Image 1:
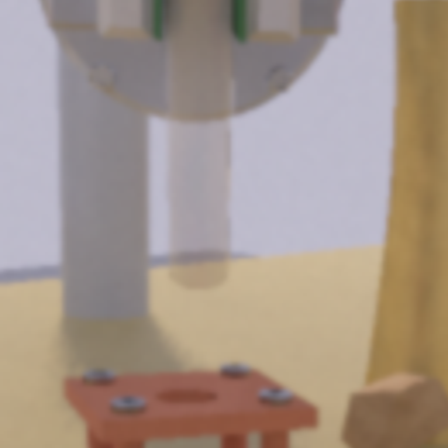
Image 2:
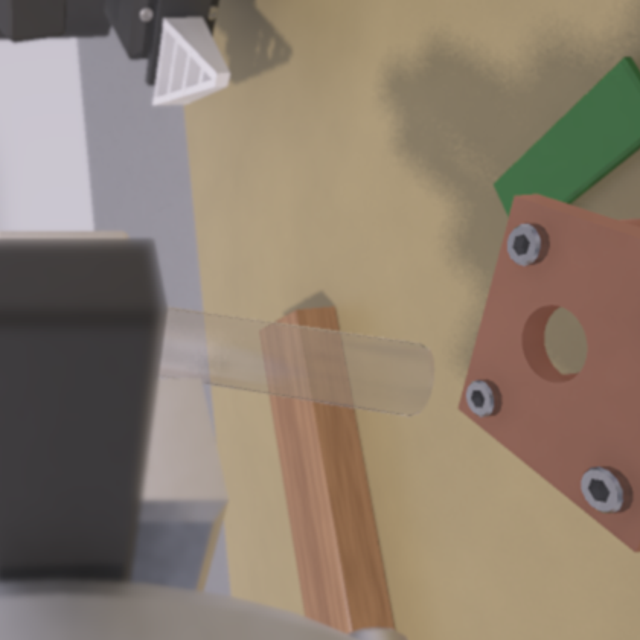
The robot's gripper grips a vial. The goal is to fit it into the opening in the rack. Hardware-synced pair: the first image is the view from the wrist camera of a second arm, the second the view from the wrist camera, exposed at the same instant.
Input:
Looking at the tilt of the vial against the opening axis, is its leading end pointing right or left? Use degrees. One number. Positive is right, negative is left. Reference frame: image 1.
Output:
0.0
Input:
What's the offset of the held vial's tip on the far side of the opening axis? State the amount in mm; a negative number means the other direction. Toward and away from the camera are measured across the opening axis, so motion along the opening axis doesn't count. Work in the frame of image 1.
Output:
3
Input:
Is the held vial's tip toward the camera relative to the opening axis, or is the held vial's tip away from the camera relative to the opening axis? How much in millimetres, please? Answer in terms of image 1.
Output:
away, 3 mm
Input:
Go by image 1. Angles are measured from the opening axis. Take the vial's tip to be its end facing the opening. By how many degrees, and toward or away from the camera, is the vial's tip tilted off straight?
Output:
20.3 degrees, away from the camera.
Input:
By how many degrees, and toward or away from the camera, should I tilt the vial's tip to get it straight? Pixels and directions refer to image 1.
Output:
20.3 degrees, toward the camera.
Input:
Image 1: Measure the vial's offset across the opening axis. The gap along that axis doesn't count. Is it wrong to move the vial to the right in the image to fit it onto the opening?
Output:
Yes
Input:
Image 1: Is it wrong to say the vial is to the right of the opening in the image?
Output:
No
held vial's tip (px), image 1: (198, 276)
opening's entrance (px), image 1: (186, 396)
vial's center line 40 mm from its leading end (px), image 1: (199, 38)
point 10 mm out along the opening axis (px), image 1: (186, 338)
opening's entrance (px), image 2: (552, 344)
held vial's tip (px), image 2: (420, 380)
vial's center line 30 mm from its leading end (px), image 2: (195, 346)
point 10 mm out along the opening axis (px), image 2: (485, 350)
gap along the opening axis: 20 mm
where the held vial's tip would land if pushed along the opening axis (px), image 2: (557, 367)
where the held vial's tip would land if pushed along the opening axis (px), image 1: (198, 393)
